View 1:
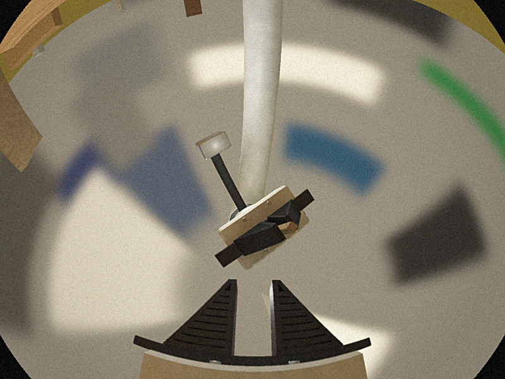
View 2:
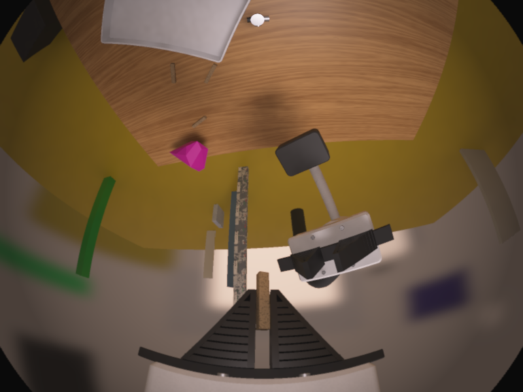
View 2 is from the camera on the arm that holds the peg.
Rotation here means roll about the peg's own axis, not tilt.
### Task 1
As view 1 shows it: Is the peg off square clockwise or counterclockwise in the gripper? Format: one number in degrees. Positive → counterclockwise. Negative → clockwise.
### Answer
19
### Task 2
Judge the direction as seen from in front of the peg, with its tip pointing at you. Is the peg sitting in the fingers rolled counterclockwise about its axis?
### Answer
Yes
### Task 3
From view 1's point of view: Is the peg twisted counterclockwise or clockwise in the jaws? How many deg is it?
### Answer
Counterclockwise, 19 deg
